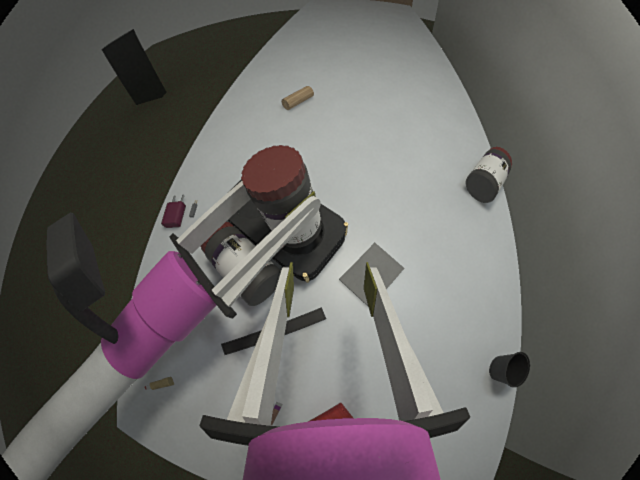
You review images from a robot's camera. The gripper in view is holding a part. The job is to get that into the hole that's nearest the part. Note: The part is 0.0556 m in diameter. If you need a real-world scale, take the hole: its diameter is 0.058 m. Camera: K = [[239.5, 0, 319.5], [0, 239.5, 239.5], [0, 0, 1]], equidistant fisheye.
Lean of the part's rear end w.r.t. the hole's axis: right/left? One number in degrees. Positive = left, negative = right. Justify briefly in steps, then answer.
Lower end at x=298, y=226
50 mm back along its center line: x=286, y=201
If it were straight, that would be at x=291, y=204
The difference has a component of 3.5 px left
At about 1.03 px/mm, that's 3.5 / 1.03 = 3.4 mm
Its rear end leans asin(3.4 / 50) = 4° that way, so its lower end points right
Answer: 4
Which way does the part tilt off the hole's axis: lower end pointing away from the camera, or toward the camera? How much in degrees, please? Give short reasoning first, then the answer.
If it were straight, the part would be seen about 27° from end-on
It's seen about 32° from end-on
Its rear end leans 32 - 27 = 5° away from the camera, so its lower end points toward the camera
Answer: toward, 5°
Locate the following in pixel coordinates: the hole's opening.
x=298, y=231
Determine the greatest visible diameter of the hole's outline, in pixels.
48 px
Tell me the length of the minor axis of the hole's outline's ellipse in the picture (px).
43 px
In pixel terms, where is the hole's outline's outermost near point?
x=305, y=252
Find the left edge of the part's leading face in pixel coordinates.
x=277, y=234
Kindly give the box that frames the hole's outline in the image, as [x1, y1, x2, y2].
[275, 210, 322, 254]
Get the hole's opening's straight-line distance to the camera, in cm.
28.9 cm
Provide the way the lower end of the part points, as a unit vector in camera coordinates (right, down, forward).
[0.15, 0.43, 0.89]
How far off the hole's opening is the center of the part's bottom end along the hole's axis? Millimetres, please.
Unclear at this size: about 0 to 26 mm. A closer look would settle it.
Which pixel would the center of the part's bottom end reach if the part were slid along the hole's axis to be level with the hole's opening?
x=299, y=231
